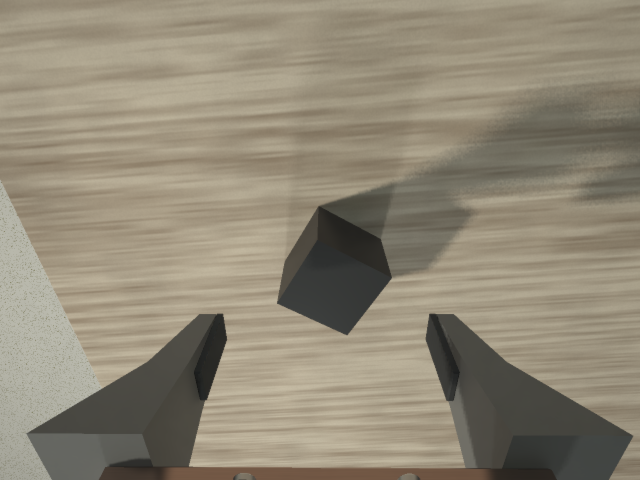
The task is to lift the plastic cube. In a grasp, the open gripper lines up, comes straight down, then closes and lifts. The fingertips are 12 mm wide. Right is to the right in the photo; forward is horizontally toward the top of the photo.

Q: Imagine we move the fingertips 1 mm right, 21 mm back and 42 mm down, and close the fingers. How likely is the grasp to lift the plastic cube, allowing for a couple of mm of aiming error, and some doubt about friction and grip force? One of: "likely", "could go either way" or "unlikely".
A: could go either way

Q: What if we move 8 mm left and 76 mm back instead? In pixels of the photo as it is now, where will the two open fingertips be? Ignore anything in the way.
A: [227, 456] and [388, 457]

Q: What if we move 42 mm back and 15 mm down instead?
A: [243, 377] and [406, 377]

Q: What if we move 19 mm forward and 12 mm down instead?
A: [227, 262] and [425, 262]

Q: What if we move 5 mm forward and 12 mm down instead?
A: [231, 296] and [421, 295]

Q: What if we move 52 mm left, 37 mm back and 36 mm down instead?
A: [145, 337] and [293, 337]

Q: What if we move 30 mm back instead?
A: [234, 385] and [417, 385]

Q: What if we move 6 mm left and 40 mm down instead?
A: [233, 268] and [392, 267]

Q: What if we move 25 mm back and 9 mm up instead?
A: [227, 395] and [423, 395]
